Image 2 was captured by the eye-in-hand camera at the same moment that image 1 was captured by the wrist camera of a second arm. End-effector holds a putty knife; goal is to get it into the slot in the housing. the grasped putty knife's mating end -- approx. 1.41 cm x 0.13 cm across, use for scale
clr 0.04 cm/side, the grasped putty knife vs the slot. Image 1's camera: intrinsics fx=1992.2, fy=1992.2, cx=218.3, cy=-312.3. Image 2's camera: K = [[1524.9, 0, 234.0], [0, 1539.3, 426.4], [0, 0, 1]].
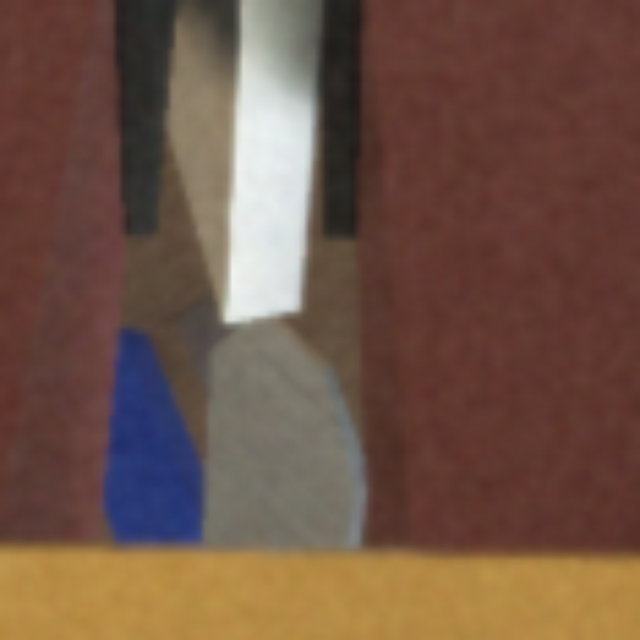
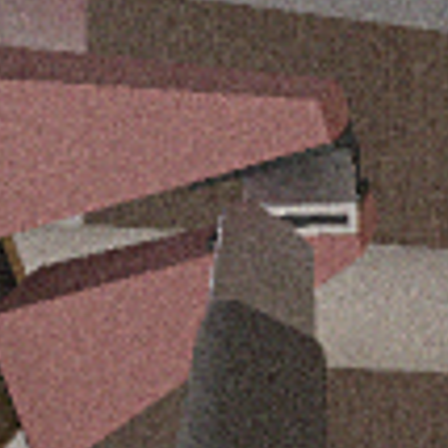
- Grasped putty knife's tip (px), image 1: (293, 337)
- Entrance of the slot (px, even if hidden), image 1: (228, 210)
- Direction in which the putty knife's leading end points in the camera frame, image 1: [0.03, -0.82, -0.57]
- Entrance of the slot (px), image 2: (300, 220)
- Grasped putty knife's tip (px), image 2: (268, 213)
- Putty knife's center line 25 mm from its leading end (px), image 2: (265, 266)
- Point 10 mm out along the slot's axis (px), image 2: (300, 239)
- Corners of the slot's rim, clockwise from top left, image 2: (251, 215), (348, 212), (348, 225), (251, 228)
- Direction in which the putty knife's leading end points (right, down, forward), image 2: [0.04, -0.40, 0.91]
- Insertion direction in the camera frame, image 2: [0.04, -0.40, 0.91]
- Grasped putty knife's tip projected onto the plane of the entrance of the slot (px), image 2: (269, 198)
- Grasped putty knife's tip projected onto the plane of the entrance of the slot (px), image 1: (300, 256)
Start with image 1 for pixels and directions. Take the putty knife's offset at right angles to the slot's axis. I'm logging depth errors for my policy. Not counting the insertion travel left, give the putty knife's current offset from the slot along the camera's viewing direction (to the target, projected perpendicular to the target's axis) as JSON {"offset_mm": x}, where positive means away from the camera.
{"offset_mm": -3.3}
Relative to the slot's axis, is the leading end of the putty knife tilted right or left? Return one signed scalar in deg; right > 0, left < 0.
0
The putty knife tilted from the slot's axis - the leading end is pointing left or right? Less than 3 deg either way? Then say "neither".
neither
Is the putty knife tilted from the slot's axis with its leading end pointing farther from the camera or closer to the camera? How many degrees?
0 deg
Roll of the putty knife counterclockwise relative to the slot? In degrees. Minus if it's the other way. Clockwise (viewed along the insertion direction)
-29
